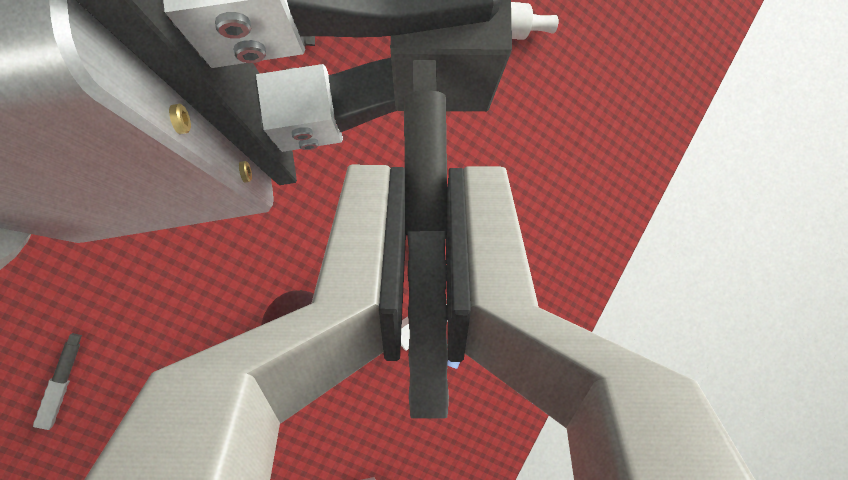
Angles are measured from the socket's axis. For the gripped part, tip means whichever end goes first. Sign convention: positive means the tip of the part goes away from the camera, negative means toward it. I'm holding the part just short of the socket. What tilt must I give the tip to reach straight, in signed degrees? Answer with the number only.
2
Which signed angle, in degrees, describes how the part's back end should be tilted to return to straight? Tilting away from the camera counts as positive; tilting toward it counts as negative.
-2°
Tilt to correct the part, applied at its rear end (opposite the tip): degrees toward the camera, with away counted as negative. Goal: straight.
2°
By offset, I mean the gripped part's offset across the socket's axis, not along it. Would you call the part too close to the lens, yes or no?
Yes
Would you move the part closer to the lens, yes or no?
No
